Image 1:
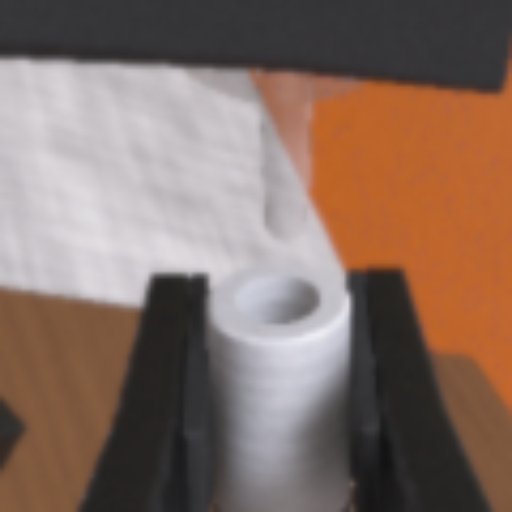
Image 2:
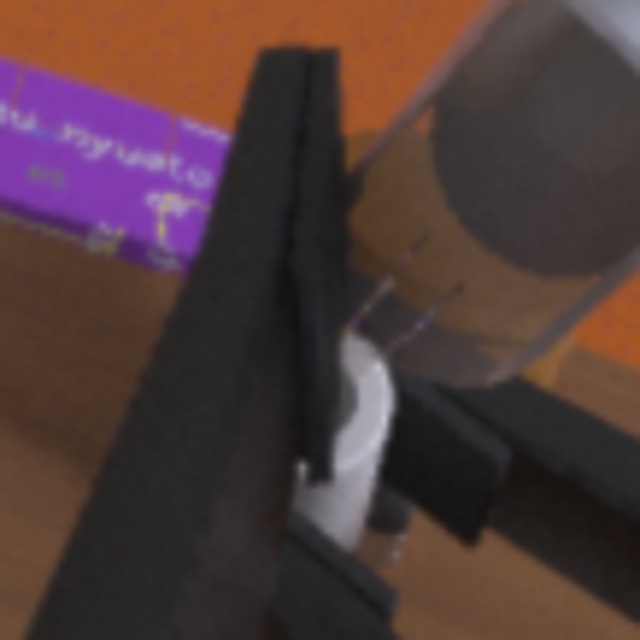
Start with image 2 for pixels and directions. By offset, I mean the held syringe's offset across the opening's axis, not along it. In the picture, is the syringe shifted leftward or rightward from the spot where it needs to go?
It's shifted rightward.
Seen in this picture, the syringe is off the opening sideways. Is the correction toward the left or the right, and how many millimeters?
Toward the left, 3.0 mm
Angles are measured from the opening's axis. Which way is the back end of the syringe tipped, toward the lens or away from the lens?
Toward the lens
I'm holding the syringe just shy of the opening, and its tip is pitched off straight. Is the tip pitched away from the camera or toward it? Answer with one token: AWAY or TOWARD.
AWAY
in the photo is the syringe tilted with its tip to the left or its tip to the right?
left
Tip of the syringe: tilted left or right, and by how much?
Left by 14°
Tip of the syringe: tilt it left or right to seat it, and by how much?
Right by 14°
